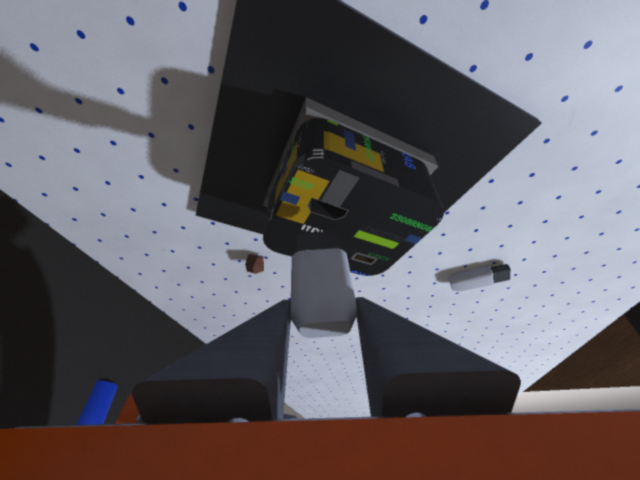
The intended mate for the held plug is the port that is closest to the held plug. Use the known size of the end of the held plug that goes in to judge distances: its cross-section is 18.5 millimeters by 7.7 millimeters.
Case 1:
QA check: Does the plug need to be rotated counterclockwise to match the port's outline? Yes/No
No
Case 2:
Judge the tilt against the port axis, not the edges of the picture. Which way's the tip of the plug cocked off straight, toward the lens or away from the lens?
Away
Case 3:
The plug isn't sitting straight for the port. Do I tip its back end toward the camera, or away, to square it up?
Away
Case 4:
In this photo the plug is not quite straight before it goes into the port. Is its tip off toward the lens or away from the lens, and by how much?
Away from the lens, 11°
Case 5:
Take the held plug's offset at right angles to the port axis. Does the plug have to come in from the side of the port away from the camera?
Yes
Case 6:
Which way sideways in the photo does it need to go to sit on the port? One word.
right
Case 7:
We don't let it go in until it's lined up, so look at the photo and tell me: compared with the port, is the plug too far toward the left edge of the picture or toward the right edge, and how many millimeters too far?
Toward the left edge, 4.5 mm
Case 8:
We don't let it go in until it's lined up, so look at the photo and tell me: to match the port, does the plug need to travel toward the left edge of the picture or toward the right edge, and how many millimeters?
Toward the right edge, 4.5 mm
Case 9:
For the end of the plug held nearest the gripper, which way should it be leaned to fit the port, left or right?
left
